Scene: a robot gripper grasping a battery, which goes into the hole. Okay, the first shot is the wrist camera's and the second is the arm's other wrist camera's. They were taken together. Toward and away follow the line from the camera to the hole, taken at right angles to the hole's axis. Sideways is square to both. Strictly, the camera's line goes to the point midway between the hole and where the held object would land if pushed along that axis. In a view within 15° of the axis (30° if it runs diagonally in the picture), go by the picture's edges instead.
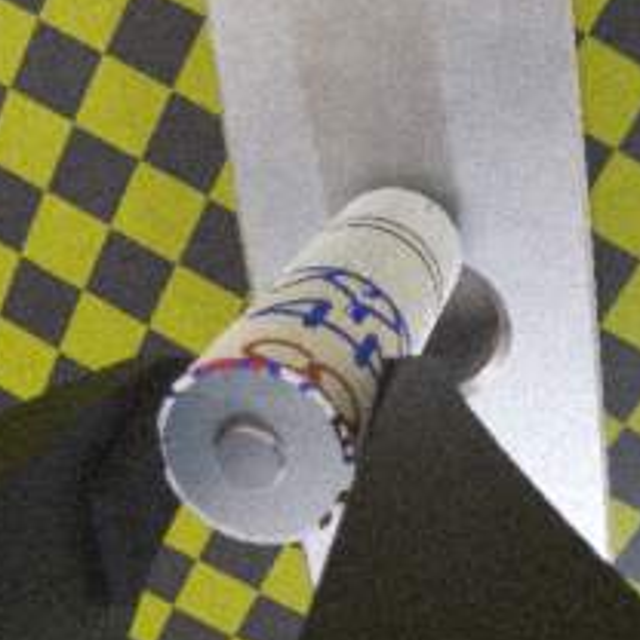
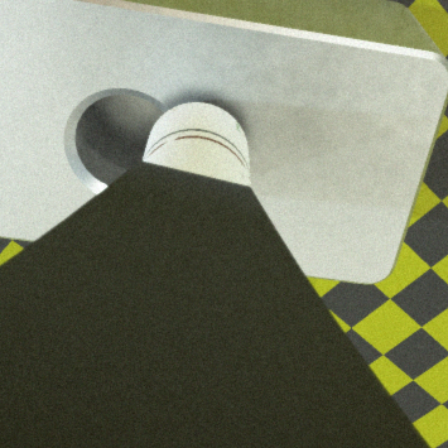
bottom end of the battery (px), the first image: x=395, y=252
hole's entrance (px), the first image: x=431, y=332
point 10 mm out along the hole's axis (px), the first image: x=425, y=356
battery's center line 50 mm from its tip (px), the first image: x=306, y=377
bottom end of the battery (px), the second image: x=198, y=151
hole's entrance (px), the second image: x=125, y=148
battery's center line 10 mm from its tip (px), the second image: x=196, y=169
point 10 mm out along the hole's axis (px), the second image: x=118, y=168
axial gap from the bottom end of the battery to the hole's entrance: 4 mm
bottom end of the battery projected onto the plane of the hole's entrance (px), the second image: x=199, y=144
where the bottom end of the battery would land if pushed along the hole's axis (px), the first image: x=398, y=244
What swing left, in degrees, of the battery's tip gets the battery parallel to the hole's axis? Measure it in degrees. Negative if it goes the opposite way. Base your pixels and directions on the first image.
4
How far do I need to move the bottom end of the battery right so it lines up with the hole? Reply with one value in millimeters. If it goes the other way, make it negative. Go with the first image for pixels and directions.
10
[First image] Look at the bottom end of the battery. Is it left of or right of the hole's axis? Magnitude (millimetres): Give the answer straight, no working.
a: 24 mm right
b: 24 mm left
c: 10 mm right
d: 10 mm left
d
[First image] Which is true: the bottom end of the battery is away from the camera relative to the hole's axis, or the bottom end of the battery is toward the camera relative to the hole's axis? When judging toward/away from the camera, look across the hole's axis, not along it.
toward
